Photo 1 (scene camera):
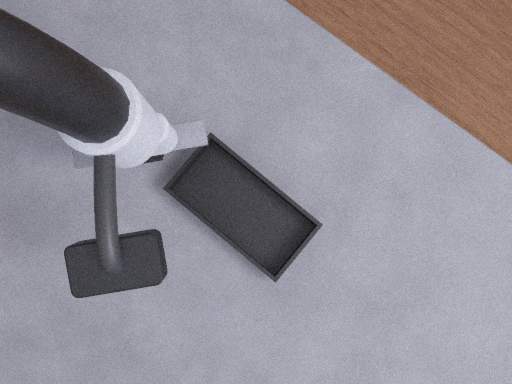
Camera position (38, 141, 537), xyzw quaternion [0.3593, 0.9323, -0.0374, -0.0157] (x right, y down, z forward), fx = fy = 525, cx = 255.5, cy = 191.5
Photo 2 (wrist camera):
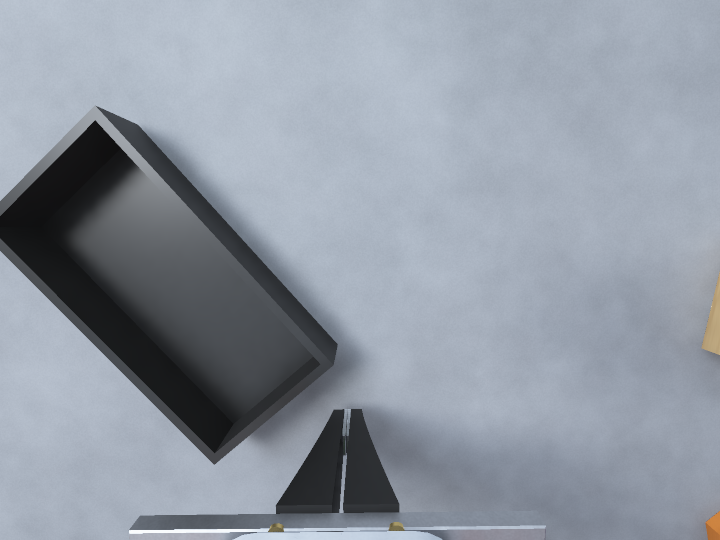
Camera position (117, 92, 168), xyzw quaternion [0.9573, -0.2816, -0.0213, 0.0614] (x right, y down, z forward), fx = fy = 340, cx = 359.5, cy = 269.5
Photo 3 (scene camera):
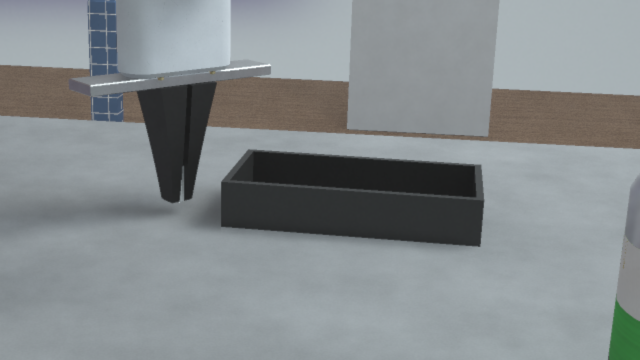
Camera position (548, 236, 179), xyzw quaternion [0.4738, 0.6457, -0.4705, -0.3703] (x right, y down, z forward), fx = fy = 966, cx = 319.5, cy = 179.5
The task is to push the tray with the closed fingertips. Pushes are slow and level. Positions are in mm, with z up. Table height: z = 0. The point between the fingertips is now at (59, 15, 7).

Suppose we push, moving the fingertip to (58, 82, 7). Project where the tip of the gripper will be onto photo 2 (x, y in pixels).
(270, 310)

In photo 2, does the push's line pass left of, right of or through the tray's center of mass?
Right of it

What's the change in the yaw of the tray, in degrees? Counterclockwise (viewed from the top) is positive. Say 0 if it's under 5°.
13
